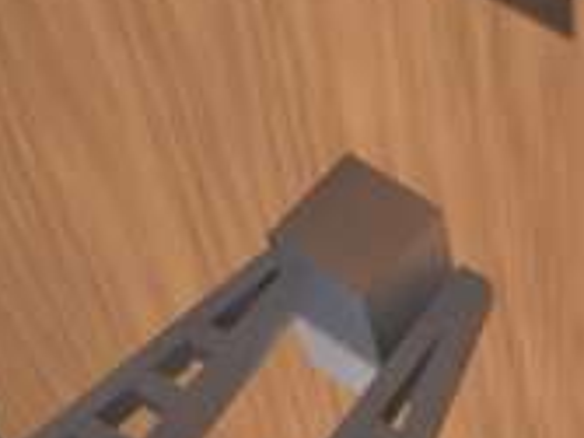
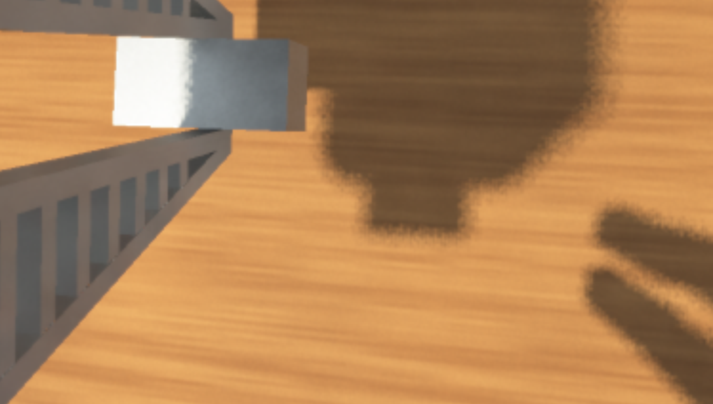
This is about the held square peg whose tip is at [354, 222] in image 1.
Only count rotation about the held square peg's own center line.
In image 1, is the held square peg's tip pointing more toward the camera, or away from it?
Toward

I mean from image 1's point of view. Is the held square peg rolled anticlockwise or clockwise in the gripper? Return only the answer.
Clockwise

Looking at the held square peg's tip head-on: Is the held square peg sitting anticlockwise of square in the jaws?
No

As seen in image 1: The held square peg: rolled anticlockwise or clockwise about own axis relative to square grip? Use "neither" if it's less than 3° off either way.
Clockwise
